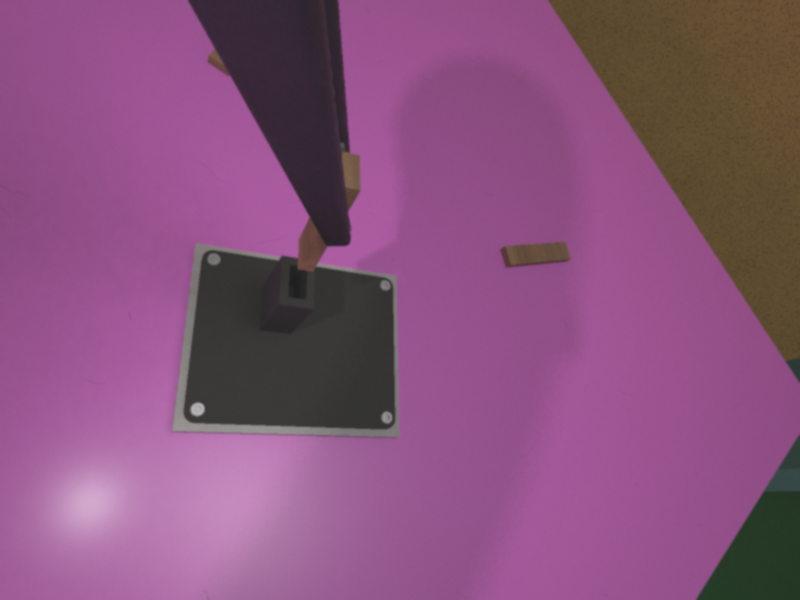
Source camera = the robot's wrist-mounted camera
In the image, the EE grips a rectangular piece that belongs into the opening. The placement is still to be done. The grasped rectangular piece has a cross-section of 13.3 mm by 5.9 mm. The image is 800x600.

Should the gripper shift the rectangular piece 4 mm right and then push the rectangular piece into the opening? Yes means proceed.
No. Tilt the rectangular piece's back end 4.7° toward the bottom of the picture, pivoting on its tip. Then make that move, and push it straight in.
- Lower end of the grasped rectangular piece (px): (305, 255)
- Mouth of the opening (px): (298, 281)
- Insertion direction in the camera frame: [-0.43, 0.32, 0.84]
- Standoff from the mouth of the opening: 28 mm
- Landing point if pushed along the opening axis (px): (288, 280)
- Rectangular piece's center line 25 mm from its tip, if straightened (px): (325, 227)
